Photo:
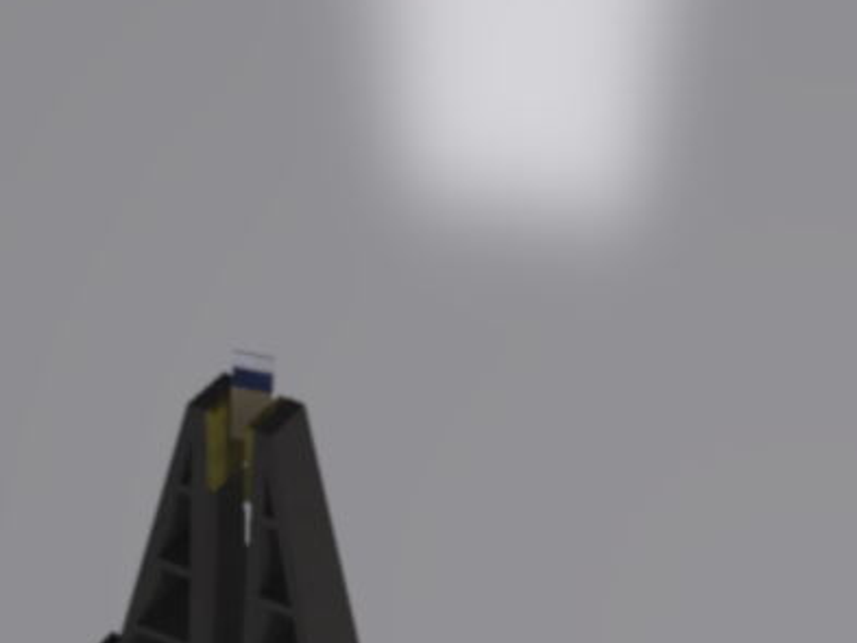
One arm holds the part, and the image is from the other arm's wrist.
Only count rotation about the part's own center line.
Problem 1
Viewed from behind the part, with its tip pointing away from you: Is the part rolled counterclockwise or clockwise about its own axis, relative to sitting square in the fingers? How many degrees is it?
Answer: clockwise, 21°
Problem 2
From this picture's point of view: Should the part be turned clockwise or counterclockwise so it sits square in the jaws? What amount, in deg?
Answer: clockwise, 21°
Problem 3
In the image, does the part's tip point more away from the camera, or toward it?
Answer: toward
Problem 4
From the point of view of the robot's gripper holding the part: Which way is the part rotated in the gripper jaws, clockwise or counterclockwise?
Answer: clockwise
